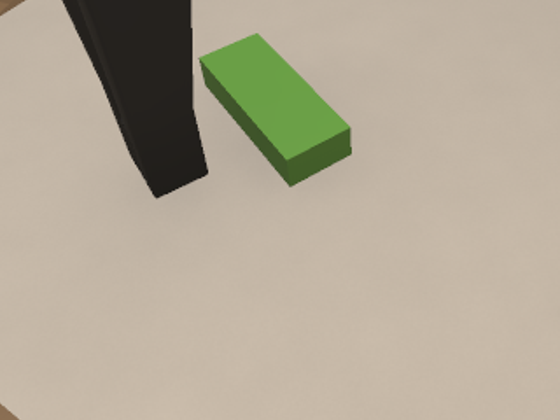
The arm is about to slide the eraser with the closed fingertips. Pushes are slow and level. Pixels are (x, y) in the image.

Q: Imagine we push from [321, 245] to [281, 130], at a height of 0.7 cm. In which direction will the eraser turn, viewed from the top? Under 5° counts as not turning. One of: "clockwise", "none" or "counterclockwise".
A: none
